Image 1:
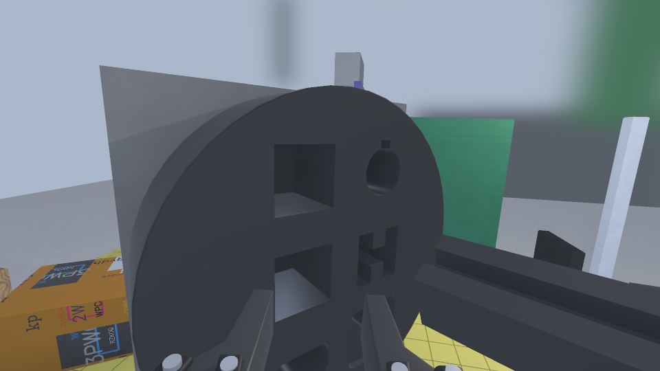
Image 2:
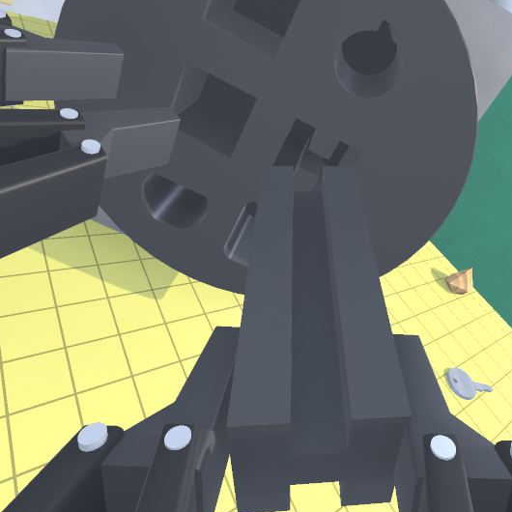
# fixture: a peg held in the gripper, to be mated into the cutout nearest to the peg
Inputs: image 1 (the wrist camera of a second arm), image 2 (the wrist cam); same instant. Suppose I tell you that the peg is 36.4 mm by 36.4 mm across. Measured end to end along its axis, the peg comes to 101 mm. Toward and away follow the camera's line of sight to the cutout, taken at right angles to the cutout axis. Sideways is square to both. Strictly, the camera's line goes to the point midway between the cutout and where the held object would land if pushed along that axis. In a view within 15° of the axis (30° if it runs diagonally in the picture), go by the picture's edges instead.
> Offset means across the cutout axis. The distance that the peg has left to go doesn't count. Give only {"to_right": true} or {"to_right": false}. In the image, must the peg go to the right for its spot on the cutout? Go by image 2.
{"to_right": false}
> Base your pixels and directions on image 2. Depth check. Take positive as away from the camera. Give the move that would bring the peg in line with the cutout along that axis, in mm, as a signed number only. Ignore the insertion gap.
+1.6
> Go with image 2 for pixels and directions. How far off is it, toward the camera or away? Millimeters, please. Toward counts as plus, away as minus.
+1.6 mm
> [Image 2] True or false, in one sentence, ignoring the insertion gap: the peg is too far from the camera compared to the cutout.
False, it is not too far from the camera.
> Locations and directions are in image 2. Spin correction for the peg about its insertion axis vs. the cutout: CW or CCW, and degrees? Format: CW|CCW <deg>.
CW 24
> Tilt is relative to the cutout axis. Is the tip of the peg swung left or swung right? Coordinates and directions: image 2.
It's swung left.
